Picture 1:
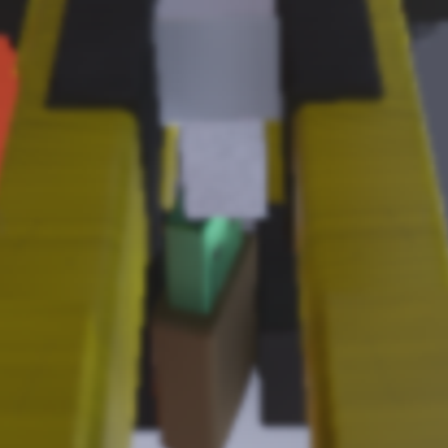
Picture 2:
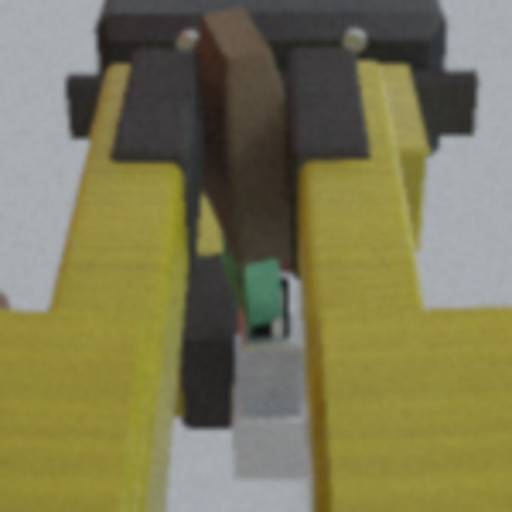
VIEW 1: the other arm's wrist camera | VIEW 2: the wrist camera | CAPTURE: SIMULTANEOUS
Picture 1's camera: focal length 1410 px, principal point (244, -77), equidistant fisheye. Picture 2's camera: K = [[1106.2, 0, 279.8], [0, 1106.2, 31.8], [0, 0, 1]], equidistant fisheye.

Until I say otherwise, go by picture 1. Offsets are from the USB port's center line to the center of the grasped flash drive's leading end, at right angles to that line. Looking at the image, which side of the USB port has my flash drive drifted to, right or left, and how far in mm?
Left, 2.6 mm
